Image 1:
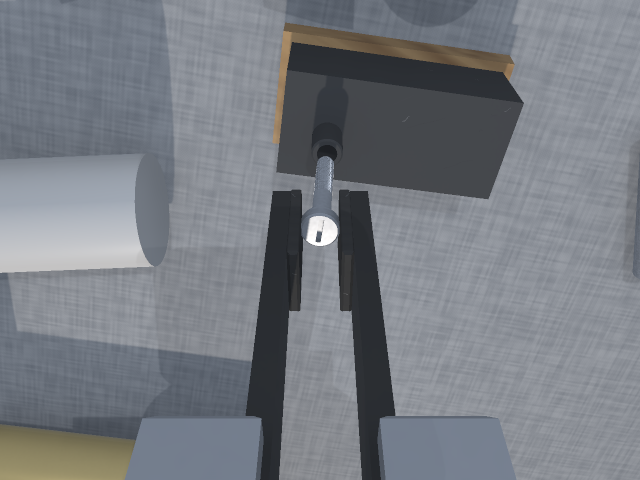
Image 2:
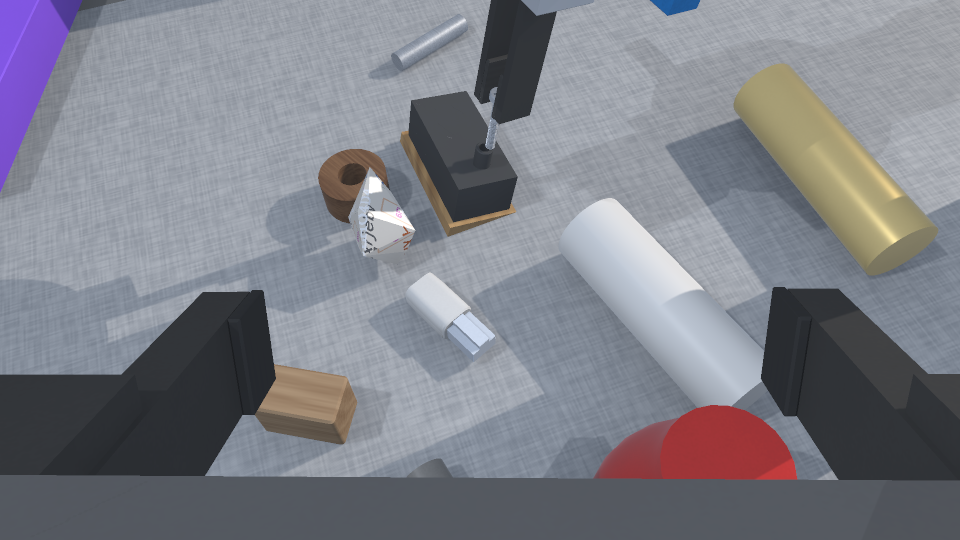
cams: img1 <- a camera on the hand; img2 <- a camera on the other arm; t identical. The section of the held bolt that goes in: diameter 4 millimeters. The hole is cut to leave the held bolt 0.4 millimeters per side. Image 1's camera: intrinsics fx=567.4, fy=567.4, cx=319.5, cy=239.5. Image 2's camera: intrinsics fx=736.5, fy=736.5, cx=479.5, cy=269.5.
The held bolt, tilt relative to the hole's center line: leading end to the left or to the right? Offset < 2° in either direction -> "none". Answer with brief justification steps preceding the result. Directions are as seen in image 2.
Leading end at [490, 146]
10 mm back along its center line: [493, 128]
If it were straight, that would be at [493, 127]
The difference has a component of 0.3 px to the left
At about 2.51 px/mm, that's 0.3 / 2.51 = 0.1 mm
Its rear end leans asin(0.1 / 10) = 1° that way, so its leading end points to the right
=> none
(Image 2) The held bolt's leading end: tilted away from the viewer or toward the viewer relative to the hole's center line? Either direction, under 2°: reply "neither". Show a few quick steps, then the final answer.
If it were straight, the held bolt would be seen about 47° from end-on
It's seen about 44° from end-on
Its rear end leans 47 - 44 = 3° toward the viewer, so its leading end points away from the viewer
=> Away
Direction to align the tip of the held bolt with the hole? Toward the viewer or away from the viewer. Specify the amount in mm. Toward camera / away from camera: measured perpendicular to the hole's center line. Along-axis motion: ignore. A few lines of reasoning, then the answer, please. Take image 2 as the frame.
Image 2: leading end at [490, 146], hole at [484, 147]
Image 1: leading end at [325, 163], hole at [327, 154]
Let g be the gap along the axis, d the offset away from image 2's camera, and s the offset to the right in image 2
s ≈ 2.0 mm
In image 2 it looks 1.0 mm out along the axis: 0.73 g + 0.68 d = 1.0
In image 1 it looks -0.3 mm across the axis (right is positive): 0.77 d - 0.64 s = -0.3
Solving: g = 0.2 mm, d = 1.3 mm
=> Toward, 1.3 mm
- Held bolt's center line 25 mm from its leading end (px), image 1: [320, 220]
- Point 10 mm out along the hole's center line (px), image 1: [326, 175]
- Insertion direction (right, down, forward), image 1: [0.02, -0.59, 0.80]
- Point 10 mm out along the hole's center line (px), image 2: [488, 129]
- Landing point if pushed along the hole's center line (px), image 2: [489, 146]
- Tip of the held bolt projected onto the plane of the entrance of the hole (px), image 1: [325, 163]
